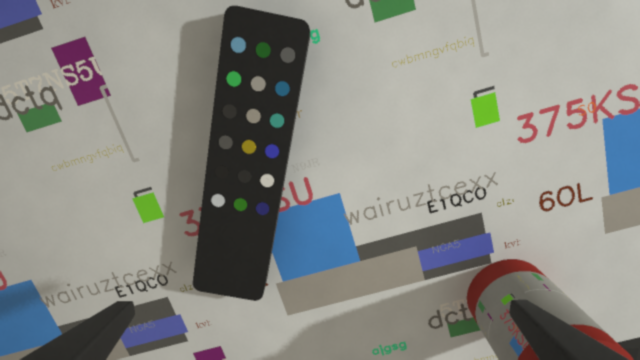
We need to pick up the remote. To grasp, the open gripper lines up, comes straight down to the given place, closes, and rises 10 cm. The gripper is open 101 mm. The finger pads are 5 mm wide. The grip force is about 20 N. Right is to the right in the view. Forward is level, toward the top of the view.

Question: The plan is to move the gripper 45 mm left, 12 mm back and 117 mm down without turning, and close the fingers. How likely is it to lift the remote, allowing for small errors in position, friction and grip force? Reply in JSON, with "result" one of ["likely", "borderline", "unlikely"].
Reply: {"result": "likely"}
